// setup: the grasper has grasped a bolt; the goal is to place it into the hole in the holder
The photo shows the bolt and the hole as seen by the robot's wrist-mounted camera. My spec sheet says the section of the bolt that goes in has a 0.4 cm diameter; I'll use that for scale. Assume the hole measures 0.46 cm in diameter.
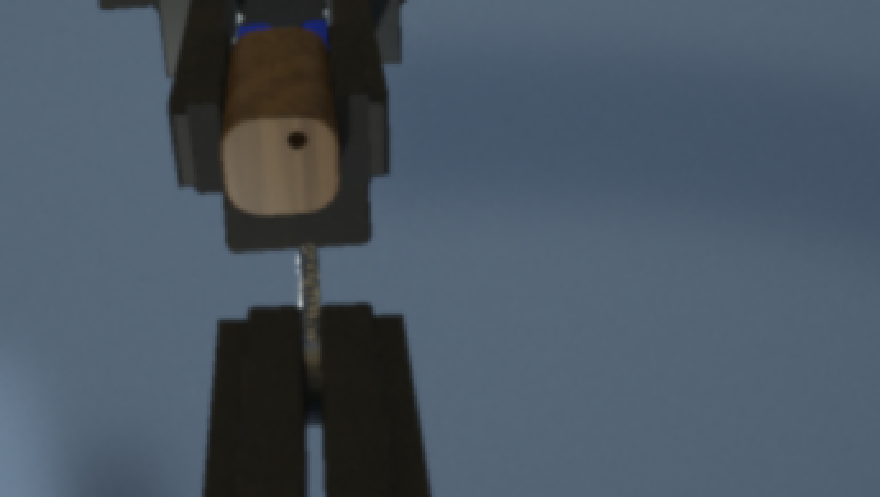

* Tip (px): (308, 252)
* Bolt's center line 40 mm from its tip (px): (313, 392)
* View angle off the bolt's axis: 33°
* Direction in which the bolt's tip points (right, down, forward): [-0.01, -0.46, 0.89]
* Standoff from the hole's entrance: 43.7 mm
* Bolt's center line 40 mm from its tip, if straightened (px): (315, 400)
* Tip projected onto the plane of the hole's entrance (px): (303, 140)
